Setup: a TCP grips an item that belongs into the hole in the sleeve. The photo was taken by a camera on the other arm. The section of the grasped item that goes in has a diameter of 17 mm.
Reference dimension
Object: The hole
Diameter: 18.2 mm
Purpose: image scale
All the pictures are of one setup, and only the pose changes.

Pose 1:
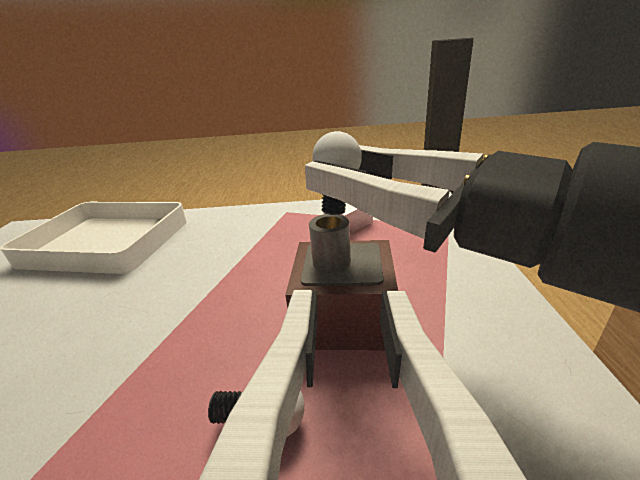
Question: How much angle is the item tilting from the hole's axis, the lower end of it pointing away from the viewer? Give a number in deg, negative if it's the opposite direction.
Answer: -7
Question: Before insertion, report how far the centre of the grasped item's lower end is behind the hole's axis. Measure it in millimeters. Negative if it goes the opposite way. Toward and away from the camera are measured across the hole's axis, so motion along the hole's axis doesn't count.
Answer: 4.6
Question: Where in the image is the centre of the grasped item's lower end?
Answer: (333, 211)
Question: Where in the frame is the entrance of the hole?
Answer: (328, 222)
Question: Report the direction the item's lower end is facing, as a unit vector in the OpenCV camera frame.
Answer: [-0.06, 0.92, 0.39]

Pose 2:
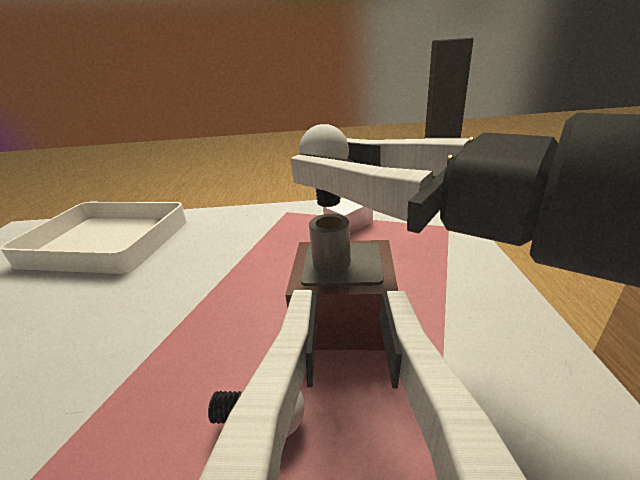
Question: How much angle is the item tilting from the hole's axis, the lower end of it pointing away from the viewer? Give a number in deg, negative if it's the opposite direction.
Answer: 1
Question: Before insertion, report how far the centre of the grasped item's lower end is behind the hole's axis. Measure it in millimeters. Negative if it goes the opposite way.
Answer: 10.9
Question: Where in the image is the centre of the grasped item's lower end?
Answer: (328, 202)
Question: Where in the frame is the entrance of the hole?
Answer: (328, 222)
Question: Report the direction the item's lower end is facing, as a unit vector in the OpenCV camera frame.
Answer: [0.08, 0.85, 0.52]

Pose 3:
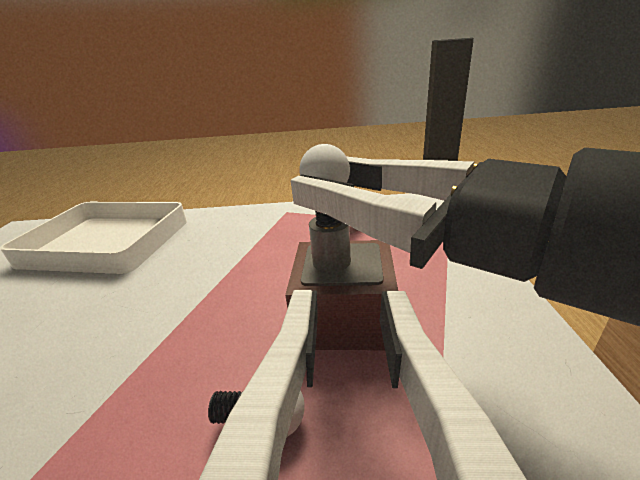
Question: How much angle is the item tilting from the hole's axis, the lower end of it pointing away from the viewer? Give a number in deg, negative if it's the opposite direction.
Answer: 0
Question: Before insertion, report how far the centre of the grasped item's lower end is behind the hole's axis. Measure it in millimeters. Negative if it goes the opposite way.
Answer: 0.3
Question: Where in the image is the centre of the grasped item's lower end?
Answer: (328, 221)
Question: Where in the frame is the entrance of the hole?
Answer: (328, 222)
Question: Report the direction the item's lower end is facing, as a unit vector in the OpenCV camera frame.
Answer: [0.06, 0.87, 0.50]

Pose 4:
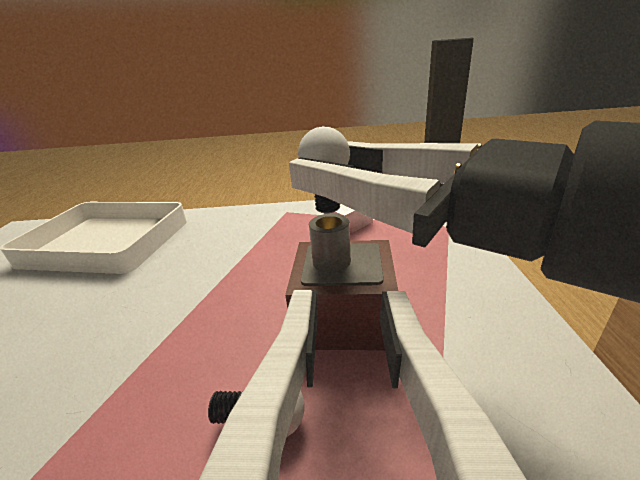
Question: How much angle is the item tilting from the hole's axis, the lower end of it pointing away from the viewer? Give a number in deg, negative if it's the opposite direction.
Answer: 0
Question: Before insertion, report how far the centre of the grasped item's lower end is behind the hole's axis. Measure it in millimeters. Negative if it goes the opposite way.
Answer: 0.1
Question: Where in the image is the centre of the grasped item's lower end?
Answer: (328, 208)
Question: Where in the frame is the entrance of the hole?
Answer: (328, 222)
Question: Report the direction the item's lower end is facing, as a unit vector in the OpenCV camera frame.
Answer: [0.06, 0.86, 0.50]

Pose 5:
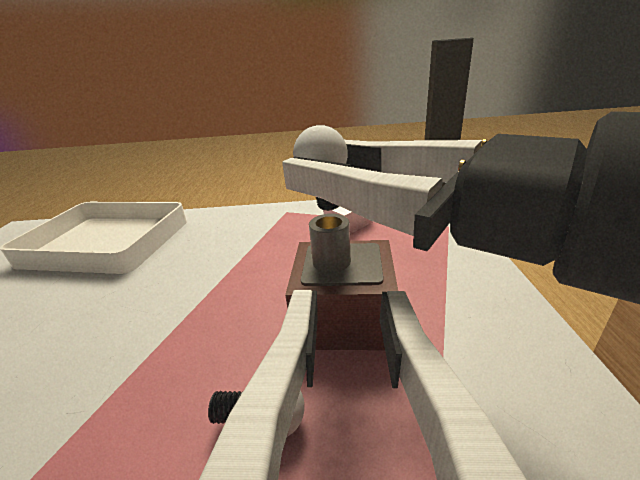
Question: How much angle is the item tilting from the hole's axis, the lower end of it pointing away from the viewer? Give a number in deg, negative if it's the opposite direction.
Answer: 14
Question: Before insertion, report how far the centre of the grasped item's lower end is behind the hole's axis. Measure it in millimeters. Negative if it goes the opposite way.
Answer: -1.1
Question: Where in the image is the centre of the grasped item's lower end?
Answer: (330, 203)
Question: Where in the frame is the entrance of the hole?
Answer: (328, 222)
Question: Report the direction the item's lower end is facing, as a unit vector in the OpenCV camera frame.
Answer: [0.15, 0.71, 0.69]

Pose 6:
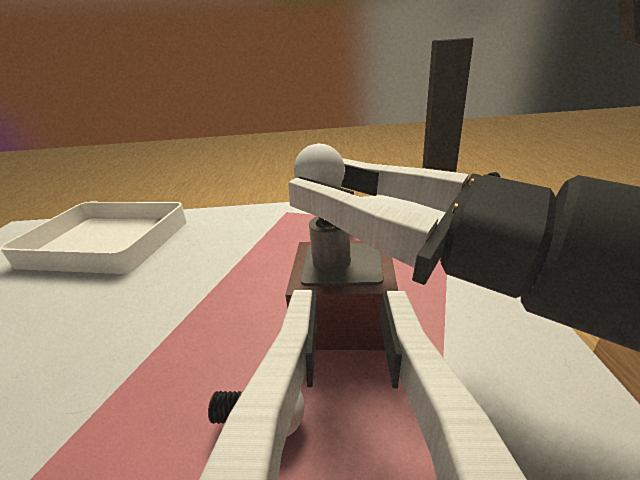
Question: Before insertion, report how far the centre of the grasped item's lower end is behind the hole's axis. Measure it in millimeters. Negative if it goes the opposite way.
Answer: -1.6
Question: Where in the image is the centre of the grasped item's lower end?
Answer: (332, 221)
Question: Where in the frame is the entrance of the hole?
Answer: (328, 222)
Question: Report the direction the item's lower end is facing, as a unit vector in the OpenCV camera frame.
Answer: [0.22, 0.85, 0.49]

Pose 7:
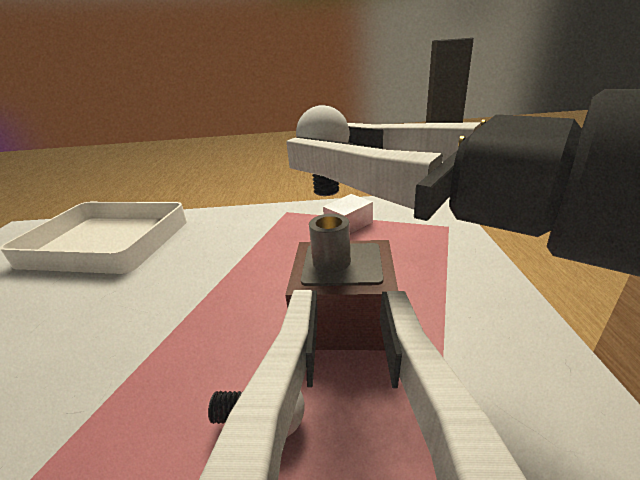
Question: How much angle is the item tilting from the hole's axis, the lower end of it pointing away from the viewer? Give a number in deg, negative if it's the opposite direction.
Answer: 0
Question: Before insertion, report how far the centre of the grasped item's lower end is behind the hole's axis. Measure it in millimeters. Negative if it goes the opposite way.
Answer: 0.4
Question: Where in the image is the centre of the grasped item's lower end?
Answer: (326, 191)
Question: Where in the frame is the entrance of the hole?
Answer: (328, 222)
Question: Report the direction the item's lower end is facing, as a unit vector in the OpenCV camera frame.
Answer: [0.06, 0.86, 0.50]

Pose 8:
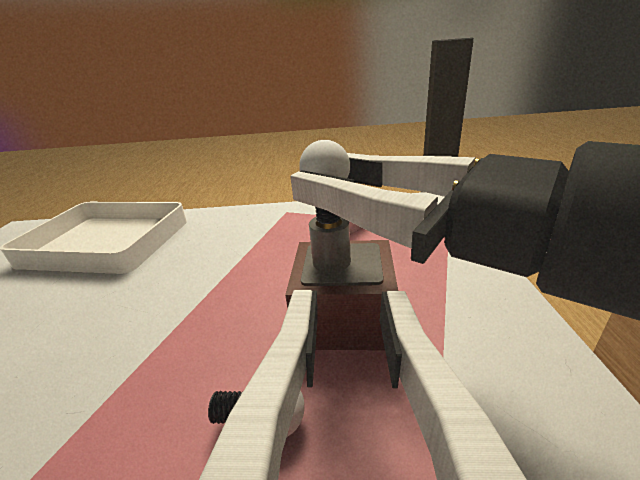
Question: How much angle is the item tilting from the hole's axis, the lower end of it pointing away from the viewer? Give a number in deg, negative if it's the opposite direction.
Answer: 0
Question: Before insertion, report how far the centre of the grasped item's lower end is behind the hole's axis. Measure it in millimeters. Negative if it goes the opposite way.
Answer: 0.0
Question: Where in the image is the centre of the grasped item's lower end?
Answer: (328, 218)
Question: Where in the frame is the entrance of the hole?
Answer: (328, 222)
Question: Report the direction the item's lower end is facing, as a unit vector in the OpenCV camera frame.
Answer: [0.06, 0.86, 0.50]
